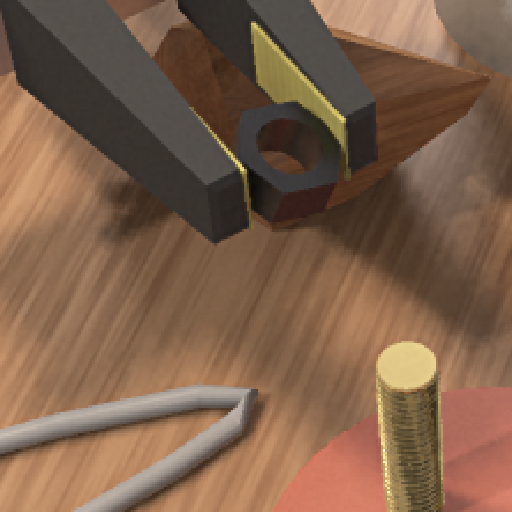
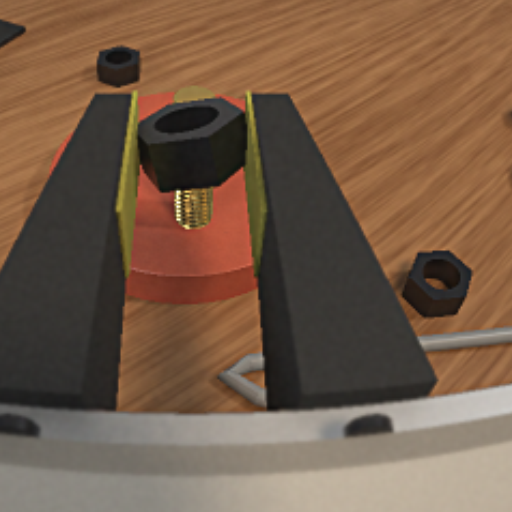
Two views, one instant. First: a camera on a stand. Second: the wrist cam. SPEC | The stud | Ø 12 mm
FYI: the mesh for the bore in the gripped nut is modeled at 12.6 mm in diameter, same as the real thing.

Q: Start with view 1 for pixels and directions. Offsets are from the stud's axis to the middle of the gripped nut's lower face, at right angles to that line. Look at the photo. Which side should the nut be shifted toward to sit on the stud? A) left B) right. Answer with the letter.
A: B

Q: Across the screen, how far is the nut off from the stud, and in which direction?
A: 21.1 mm to the left

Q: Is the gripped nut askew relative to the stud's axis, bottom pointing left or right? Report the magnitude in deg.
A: Left, 18°

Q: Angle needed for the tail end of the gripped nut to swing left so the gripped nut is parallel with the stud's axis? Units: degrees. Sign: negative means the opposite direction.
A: 18

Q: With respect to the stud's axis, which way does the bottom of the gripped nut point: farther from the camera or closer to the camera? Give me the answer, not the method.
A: Farther

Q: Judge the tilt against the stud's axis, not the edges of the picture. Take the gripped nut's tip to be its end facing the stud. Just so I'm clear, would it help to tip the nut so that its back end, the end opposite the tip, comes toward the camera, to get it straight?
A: No

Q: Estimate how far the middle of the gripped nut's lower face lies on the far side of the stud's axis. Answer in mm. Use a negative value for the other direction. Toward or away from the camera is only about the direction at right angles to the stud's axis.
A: 37.0

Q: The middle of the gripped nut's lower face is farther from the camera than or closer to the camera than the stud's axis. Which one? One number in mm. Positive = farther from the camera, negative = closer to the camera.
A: 37.0
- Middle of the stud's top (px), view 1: (406, 365)
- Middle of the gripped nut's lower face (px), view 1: (276, 178)
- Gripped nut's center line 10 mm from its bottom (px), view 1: (289, 146)
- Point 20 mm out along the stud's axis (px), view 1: (403, 295)
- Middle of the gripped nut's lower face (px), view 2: (197, 166)
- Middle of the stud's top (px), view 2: (194, 97)
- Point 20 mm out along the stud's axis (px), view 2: (195, 30)
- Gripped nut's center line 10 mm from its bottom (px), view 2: (186, 120)
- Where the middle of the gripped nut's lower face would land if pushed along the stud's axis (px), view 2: (196, 212)
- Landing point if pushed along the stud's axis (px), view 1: (281, 223)

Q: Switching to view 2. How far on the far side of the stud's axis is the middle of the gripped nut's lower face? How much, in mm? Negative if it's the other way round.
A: -42.6

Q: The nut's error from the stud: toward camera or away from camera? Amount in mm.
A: Toward camera, 42.6 mm.

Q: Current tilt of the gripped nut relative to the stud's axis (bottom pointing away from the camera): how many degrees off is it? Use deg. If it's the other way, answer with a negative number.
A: -15
